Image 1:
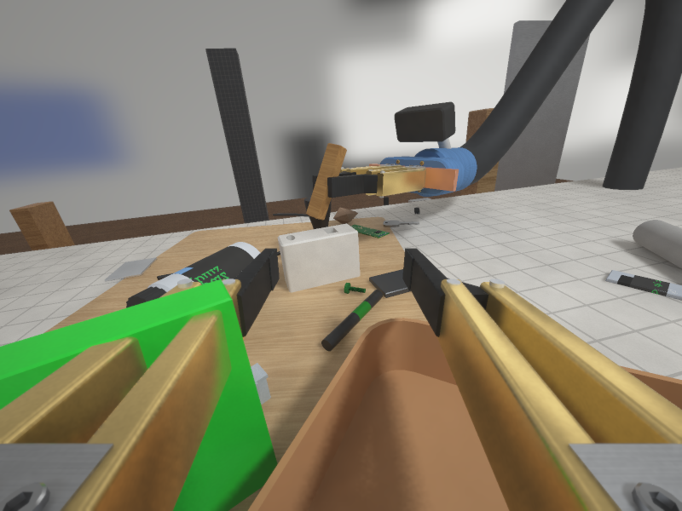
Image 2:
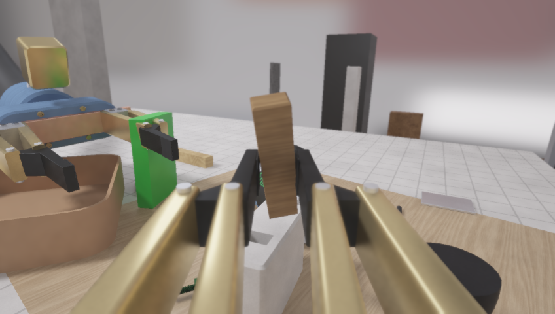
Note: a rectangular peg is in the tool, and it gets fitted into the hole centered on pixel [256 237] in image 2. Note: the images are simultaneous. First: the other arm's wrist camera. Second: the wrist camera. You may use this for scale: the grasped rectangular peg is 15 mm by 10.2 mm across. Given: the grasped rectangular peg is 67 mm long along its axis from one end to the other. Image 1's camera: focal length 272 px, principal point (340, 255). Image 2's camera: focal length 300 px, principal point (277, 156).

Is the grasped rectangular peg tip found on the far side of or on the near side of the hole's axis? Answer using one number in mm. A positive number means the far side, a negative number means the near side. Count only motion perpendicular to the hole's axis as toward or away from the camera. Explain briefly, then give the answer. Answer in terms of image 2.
Image 2: tip at (282, 209), hole at (256, 237)
Image 1: tip at (314, 217), hole at (330, 230)
Let g be the gap along the axis, d the offset away from image 2's camera, and s the offset to the right in image 2
s ≈ 12.9 mm
In image 2 it looks 13.8 mm out along the axis: 0.86 g + 0.51 d - 0.02 s = 13.8
In image 1 it looks -13.3 mm across the axis (right is positive): -0.8 d - 0.6 s = -13.3
Solving: g = 12.2 mm, d = 7.0 mm
Answer: 7.0

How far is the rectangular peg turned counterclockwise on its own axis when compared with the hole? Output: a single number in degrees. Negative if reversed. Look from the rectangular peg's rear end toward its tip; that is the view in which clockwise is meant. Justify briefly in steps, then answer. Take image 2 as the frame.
Across its tip, its midline runs from (269, 212) to (294, 207)
Matched to the hole, that would run from (270, 207) to (294, 212)
So it's rolled about 30° counterclockwise
Answer: 30

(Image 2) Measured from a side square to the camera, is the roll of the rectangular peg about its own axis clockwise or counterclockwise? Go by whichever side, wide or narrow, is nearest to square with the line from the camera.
counterclockwise

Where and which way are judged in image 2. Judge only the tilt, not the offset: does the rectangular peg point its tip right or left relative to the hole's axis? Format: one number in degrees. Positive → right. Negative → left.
6

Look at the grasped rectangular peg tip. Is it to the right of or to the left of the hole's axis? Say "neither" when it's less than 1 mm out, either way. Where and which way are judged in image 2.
right

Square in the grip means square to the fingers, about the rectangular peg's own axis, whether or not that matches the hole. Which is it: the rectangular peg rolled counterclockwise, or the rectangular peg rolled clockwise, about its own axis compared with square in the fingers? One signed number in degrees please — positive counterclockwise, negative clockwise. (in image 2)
10

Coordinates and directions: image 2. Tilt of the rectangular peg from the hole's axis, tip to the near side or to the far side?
far side

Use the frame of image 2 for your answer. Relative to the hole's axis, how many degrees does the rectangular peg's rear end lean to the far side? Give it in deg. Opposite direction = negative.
-25
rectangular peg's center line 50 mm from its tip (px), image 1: (331, 164)
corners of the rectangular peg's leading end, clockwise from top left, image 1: (307, 214), (313, 215), (322, 220), (316, 218)
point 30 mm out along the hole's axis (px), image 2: (257, 182)
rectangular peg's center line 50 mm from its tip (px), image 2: (273, 134)
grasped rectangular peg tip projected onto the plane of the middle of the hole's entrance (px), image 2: (281, 230)
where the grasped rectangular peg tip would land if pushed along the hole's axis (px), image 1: (316, 229)
